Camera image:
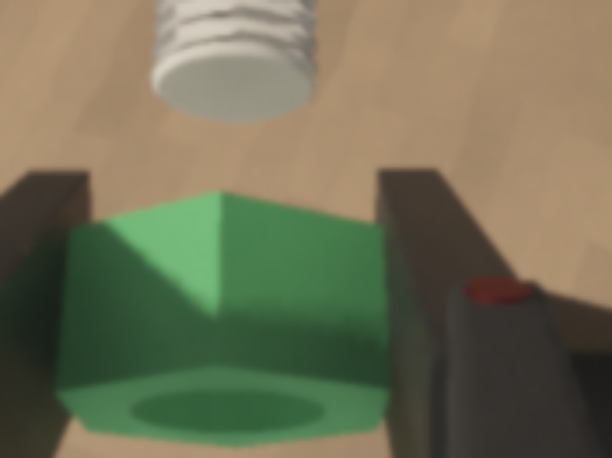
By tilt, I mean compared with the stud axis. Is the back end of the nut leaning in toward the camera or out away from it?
toward

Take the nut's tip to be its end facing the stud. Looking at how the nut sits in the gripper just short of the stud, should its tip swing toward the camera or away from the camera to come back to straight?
Its tip should swing 2.1° toward the camera.
